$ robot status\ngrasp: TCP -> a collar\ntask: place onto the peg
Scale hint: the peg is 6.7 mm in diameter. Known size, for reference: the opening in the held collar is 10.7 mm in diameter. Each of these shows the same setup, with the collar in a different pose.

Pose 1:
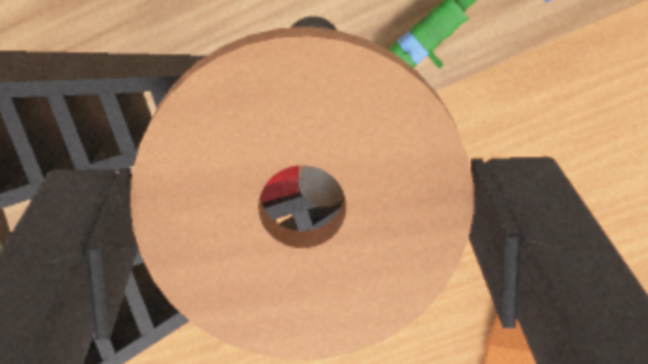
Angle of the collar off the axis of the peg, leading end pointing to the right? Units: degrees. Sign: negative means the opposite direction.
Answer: 0.3
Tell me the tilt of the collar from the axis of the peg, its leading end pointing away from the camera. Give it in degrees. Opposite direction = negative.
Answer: 0.0
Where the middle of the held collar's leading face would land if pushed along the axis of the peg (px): x=301, y=184
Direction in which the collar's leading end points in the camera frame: [-0.01, -0.38, 0.92]
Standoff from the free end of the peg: 2.5 mm

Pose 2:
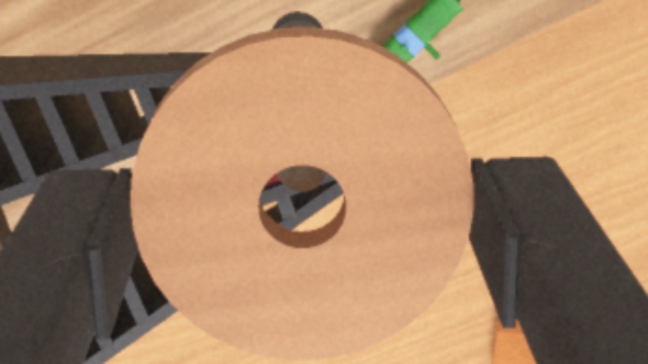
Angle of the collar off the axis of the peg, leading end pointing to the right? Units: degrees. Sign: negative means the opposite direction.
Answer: 0.0
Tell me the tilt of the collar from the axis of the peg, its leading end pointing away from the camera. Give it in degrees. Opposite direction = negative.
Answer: 0.0
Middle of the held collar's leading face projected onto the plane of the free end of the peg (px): x=301, y=166
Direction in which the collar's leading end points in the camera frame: [-0.02, -0.38, 0.92]
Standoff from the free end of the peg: 10.0 mm

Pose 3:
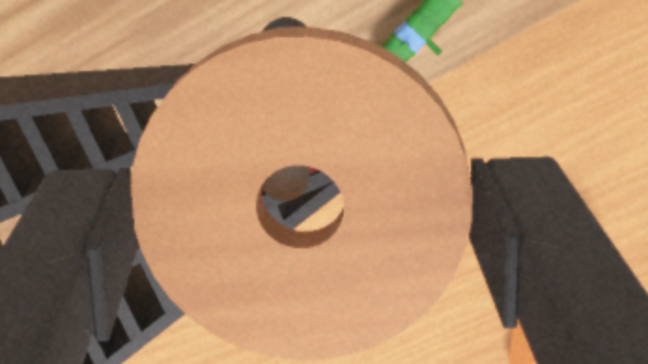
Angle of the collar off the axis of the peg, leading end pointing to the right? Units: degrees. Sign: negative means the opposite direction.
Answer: 5.3
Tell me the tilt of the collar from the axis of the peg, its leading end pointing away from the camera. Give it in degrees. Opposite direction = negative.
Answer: -0.1
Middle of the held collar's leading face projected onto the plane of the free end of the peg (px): x=303, y=170
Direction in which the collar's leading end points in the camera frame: [0.08, -0.38, 0.92]
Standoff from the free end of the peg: 8.5 mm

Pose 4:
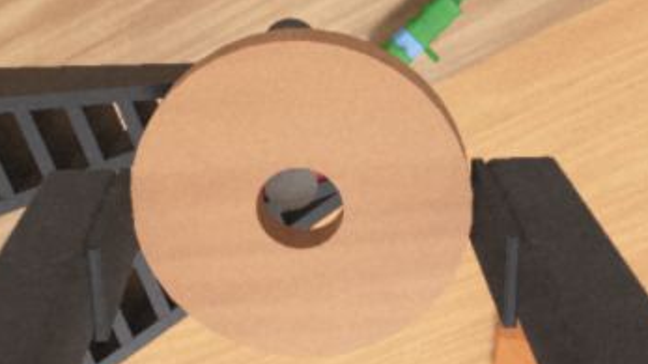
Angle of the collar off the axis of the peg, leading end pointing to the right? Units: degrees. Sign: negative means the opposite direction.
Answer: 5.4
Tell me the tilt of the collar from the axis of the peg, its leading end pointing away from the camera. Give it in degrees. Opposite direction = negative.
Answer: -3.3
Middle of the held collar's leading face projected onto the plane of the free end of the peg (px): x=303, y=184
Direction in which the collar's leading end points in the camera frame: [0.08, -0.43, 0.90]
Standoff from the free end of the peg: 2.4 mm

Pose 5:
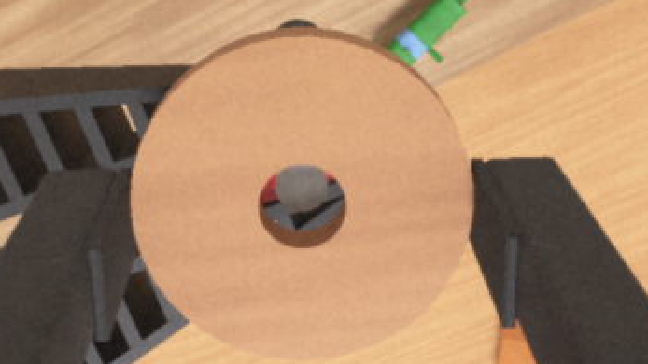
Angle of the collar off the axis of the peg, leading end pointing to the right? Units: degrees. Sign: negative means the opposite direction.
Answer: 0.0
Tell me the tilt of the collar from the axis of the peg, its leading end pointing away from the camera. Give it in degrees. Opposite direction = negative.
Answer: 0.0
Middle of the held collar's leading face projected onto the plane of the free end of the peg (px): x=301, y=187
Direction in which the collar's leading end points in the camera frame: [-0.02, -0.38, 0.92]
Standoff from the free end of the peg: 1.6 mm

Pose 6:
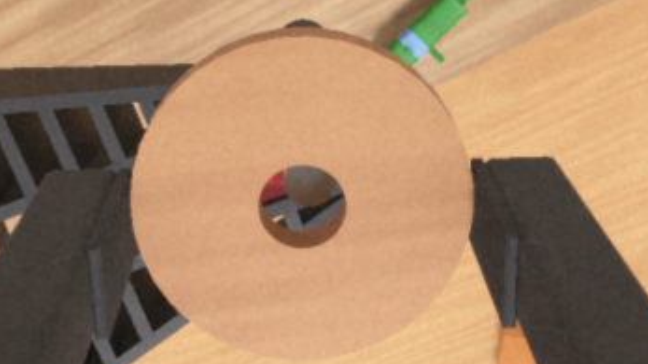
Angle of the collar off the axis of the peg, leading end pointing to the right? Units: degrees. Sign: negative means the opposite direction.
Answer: 0.0
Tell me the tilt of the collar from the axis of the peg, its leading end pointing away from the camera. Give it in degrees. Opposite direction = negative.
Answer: 0.0
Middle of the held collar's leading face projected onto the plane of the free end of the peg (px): x=301, y=175
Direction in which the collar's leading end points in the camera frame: [-0.01, -0.38, 0.92]
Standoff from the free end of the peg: 6.1 mm
